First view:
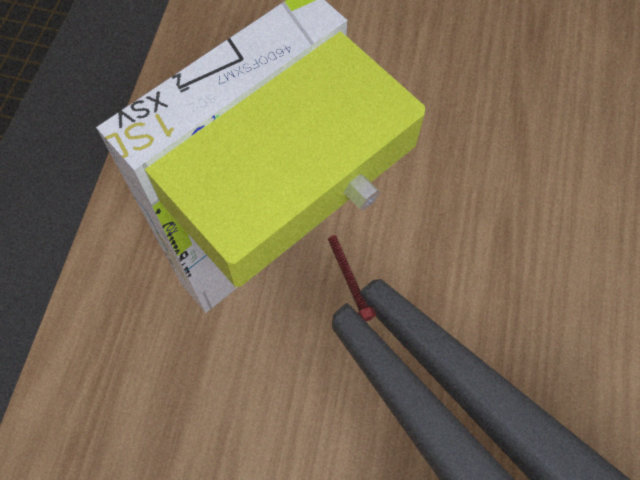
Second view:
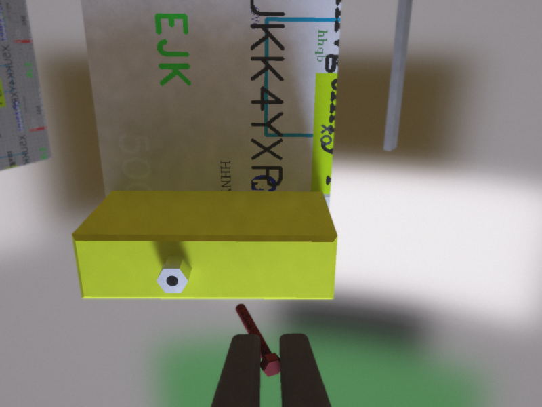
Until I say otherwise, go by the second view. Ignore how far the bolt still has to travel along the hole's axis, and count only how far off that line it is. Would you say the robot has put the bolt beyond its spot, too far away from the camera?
Yes
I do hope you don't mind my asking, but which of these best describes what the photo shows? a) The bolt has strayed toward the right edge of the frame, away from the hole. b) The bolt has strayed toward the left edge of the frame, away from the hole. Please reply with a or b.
a
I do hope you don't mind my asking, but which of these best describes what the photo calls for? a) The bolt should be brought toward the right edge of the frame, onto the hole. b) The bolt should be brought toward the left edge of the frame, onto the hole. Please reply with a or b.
b
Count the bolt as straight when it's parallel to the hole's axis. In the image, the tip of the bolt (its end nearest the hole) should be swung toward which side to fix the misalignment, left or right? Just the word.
right
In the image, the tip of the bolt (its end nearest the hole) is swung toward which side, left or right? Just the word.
left
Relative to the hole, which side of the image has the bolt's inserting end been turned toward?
Left
